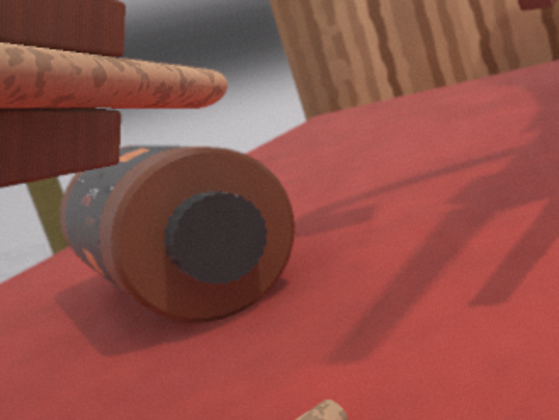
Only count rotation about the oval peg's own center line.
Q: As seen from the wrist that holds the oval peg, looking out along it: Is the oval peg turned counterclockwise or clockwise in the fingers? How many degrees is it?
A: 17° counterclockwise
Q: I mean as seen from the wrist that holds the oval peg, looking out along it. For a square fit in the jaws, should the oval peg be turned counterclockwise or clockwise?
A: clockwise
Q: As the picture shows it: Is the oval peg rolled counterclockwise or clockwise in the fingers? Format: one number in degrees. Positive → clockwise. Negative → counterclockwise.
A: -17
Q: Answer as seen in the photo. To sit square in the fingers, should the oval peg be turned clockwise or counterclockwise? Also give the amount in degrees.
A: 17° clockwise
